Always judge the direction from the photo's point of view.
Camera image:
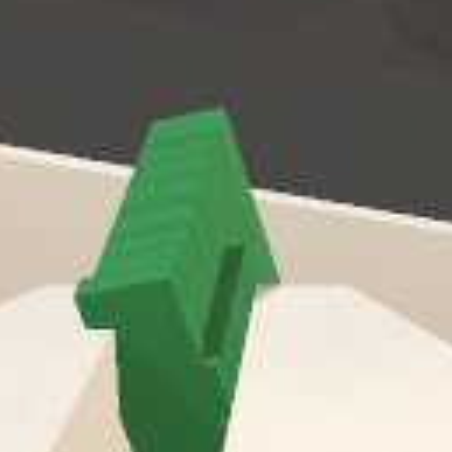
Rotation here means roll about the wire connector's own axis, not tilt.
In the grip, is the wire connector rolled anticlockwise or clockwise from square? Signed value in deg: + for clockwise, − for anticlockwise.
-15.3

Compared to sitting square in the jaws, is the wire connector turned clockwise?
No

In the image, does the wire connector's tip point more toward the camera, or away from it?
Away
